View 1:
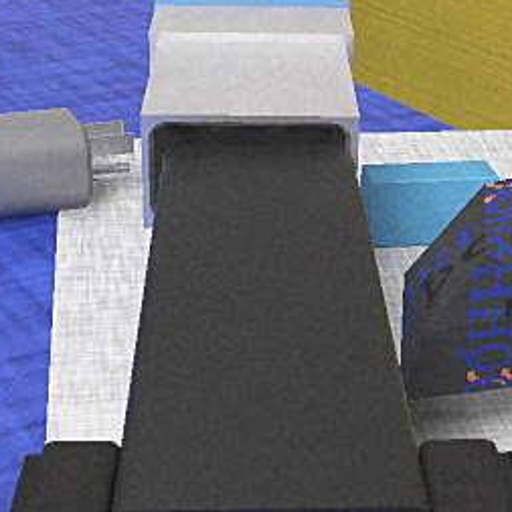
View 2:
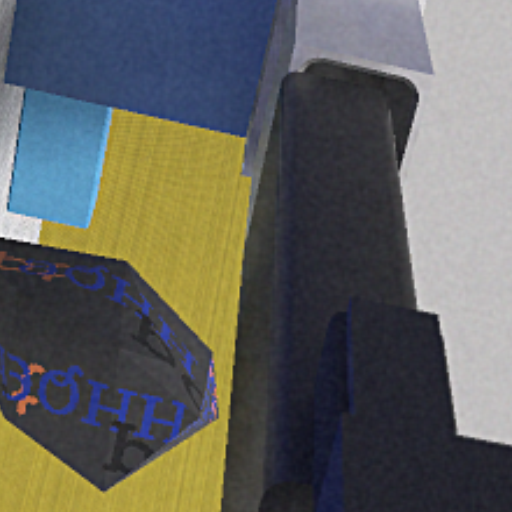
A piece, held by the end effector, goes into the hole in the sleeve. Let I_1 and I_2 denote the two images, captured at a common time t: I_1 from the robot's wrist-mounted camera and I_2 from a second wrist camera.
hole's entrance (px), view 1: (249, 173)
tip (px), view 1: (258, 189)
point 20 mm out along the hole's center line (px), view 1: (249, 210)
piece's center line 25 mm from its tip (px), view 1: (259, 237)
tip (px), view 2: (314, 182)
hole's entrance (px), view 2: (335, 177)
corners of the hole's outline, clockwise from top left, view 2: (306, 59), (416, 85), (362, 287), (257, 264)
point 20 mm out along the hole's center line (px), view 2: (336, 220)
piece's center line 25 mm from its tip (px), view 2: (315, 240)
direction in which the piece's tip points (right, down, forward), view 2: [-0.03, -0.45, 0.89]
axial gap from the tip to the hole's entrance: 0.5 mm
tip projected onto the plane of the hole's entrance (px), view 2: (314, 181)
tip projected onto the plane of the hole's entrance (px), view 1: (258, 188)
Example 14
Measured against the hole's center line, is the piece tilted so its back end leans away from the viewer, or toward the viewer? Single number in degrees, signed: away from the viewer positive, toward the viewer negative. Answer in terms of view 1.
-0.6
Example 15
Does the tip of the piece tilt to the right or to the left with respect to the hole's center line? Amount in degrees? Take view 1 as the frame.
0.7 degrees left
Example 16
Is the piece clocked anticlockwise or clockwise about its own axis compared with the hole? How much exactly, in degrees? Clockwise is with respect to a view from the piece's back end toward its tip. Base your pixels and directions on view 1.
0.8 degrees anticlockwise
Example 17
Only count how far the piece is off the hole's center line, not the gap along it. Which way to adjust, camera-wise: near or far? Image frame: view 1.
Near.
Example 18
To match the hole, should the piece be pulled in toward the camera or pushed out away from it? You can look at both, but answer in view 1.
Pulled in
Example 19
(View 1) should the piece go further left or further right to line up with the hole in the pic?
further left
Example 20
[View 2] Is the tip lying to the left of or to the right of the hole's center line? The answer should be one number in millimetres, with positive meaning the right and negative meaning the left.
-3.6
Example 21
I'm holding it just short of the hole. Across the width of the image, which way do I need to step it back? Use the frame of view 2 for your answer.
To the right.
